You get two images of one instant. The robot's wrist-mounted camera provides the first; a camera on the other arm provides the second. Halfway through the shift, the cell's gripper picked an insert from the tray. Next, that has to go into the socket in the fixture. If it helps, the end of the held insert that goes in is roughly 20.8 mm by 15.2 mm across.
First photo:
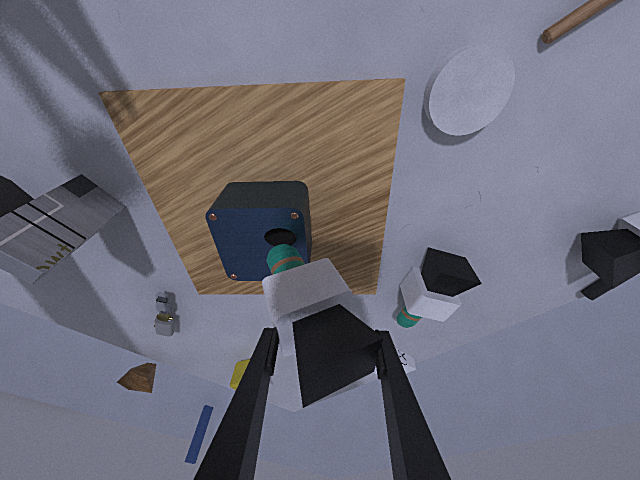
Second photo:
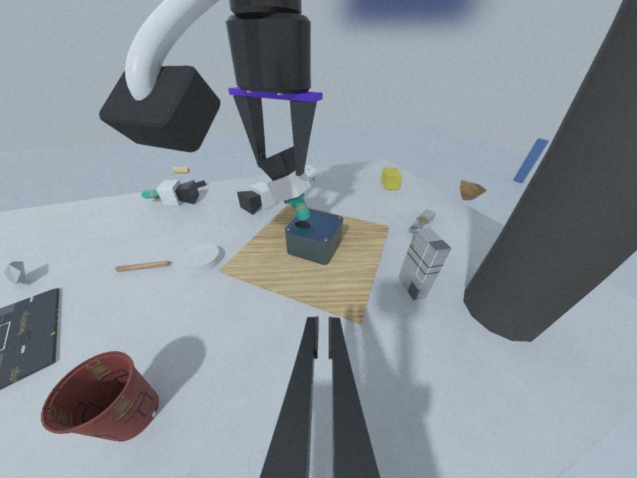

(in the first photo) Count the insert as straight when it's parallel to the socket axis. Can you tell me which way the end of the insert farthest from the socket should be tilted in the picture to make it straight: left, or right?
Left
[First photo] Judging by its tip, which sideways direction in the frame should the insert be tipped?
Right
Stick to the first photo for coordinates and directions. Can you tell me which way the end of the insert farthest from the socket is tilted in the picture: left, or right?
Right
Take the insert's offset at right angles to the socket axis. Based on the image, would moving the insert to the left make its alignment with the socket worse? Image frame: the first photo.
No
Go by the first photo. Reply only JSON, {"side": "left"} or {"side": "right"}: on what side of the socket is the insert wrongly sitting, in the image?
{"side": "right"}
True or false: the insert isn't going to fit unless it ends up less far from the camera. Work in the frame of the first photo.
True
